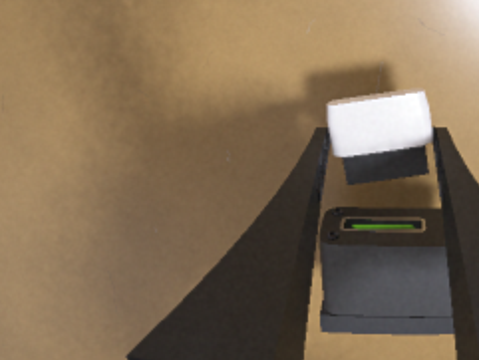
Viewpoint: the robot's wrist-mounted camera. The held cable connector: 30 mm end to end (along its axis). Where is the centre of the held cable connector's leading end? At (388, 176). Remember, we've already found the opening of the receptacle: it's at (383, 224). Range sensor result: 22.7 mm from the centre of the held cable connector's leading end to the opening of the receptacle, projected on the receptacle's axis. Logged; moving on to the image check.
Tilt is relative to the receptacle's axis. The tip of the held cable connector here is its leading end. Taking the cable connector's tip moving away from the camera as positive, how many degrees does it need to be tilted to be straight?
6°

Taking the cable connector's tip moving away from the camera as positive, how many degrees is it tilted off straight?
-6°

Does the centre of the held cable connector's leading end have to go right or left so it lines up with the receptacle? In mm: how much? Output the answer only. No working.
Left, 1.8 mm

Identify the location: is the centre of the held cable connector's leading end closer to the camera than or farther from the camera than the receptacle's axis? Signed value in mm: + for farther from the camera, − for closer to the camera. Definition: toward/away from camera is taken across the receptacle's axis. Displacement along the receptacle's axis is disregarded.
-4.4

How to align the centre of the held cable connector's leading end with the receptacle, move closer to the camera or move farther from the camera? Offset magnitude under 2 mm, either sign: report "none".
Farther

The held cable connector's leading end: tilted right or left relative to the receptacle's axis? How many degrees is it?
Right, 9°

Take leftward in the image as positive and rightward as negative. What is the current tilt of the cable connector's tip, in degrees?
-9°

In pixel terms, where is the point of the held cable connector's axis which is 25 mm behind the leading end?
(377, 109)

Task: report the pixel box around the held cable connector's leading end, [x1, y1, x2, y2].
[346, 167, 429, 185]

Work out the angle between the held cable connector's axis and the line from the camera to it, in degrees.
70°

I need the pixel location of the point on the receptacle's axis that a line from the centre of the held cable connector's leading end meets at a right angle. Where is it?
(383, 171)

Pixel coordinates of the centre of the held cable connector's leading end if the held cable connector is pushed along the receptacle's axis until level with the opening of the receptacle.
(387, 230)
